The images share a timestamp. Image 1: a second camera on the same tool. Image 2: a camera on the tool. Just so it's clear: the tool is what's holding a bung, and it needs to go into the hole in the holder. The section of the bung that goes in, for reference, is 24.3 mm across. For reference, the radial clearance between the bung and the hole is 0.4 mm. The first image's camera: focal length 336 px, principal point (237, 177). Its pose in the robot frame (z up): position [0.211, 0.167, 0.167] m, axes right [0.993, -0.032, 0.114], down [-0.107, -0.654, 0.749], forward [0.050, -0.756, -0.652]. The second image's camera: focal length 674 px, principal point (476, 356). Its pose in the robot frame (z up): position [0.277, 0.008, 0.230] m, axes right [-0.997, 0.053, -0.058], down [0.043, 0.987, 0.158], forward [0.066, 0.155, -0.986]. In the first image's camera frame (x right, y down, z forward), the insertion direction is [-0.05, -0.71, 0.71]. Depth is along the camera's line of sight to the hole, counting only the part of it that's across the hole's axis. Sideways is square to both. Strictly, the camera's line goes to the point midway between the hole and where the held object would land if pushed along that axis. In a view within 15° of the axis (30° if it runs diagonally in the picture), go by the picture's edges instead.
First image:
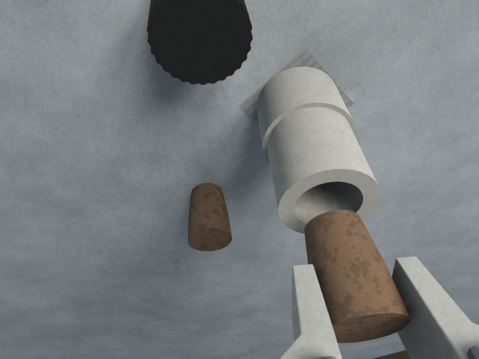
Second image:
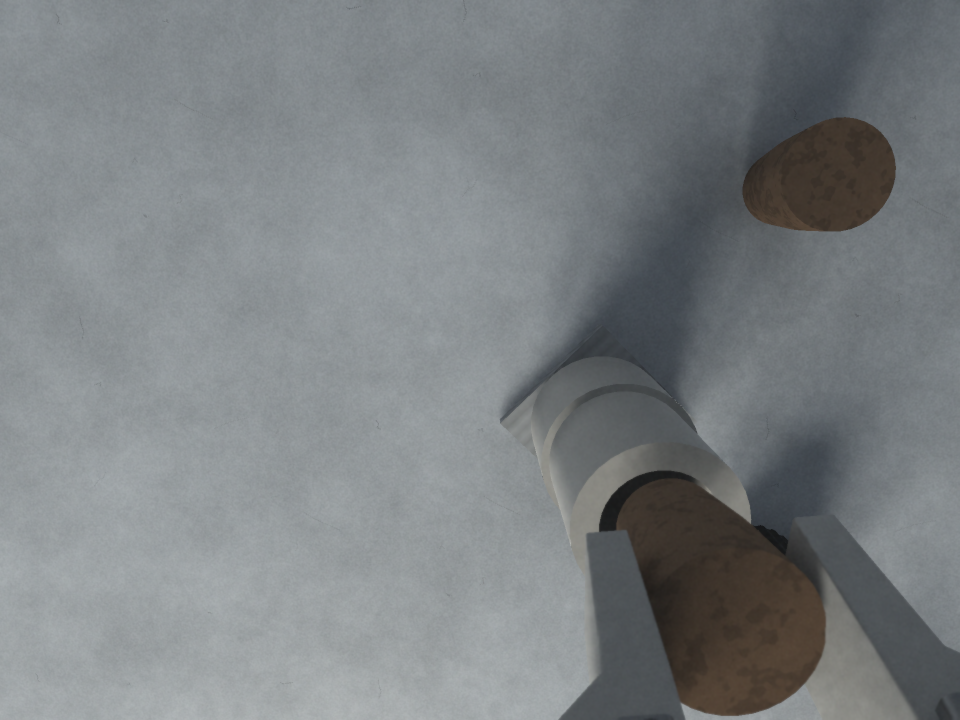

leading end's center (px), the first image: (332, 226)
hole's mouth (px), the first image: (328, 205)
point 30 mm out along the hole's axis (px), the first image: (351, 280)
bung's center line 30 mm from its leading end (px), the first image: (358, 310)
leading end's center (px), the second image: (669, 528)
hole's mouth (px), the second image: (660, 527)
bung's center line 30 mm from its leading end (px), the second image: (720, 612)
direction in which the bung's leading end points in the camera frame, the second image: [0.03, -0.16, 0.99]
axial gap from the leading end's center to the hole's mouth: 7 mm
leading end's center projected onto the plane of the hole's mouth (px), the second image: (659, 512)
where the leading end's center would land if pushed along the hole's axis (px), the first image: (327, 211)
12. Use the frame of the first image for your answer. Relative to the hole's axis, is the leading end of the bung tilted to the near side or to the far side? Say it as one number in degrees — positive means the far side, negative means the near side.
-3.9
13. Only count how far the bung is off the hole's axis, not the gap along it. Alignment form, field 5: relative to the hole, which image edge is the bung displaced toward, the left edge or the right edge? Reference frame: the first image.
Left edge
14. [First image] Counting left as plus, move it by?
-1 mm
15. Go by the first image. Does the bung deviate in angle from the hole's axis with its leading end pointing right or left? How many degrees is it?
left, 0.5°
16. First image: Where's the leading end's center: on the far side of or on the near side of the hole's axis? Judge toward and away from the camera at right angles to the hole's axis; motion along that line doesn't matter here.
far side
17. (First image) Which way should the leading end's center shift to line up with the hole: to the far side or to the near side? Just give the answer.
near side
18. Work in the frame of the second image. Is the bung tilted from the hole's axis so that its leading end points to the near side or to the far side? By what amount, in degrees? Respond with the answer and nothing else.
far side, 4.0°
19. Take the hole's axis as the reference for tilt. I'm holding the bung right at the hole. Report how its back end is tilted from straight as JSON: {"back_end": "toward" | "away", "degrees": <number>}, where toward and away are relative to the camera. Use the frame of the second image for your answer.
{"back_end": "toward", "degrees": 4.0}
